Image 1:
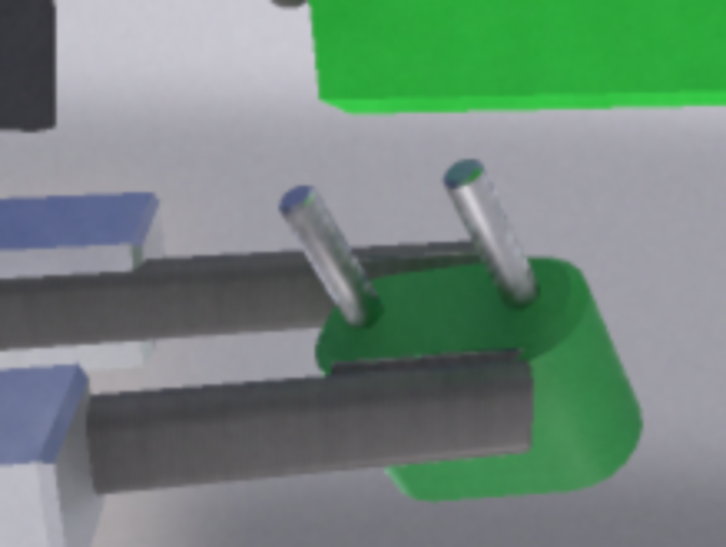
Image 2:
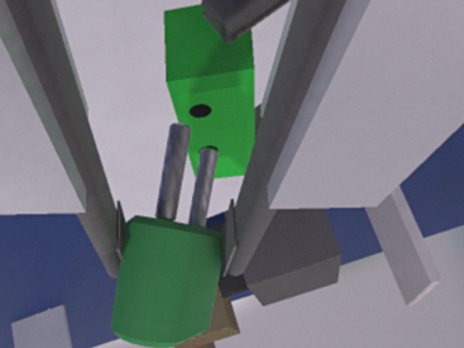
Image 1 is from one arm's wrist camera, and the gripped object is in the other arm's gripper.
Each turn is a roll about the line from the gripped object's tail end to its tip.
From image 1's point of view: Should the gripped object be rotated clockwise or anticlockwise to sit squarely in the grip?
anticlockwise
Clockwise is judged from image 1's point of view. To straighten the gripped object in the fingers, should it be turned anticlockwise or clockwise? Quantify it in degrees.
anticlockwise, 23.1 degrees
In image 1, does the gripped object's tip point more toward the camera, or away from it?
toward
